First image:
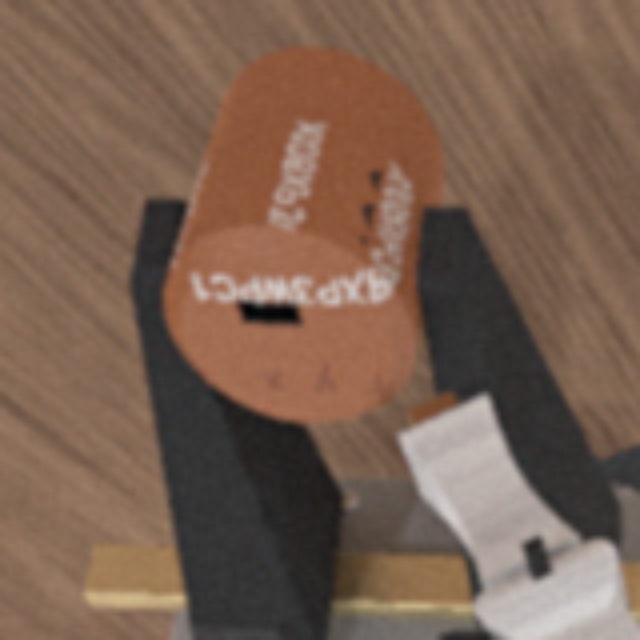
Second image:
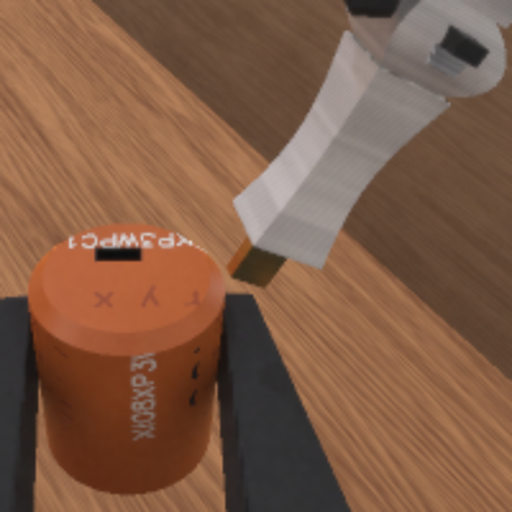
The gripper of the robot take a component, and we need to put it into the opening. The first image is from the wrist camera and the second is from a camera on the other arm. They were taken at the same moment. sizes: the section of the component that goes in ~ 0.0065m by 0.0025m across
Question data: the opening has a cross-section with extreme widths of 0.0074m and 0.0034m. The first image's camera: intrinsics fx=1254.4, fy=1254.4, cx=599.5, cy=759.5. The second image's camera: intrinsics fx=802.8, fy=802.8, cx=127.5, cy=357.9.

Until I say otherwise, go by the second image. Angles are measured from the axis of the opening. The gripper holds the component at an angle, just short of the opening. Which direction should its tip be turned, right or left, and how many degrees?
Right, 27 degrees
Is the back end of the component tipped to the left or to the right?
right
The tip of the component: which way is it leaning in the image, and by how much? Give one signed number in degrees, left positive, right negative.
27°
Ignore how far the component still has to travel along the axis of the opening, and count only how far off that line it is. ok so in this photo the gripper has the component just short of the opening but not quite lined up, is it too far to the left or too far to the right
too far to the right
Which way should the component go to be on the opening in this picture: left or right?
left
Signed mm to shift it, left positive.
20.2 mm
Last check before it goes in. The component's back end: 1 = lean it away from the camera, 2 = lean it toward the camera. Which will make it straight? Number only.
2
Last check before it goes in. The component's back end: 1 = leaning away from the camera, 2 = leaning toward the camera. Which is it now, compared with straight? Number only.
1
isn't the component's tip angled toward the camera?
yes
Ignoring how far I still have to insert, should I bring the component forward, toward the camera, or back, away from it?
I should bring it back.
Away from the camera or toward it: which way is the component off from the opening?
toward
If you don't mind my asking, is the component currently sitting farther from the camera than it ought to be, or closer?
closer
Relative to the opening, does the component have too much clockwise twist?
No.
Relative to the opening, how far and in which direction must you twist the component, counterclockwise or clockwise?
Twist it 9° clockwise.
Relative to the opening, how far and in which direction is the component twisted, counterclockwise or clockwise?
It's twisted 9° counterclockwise.
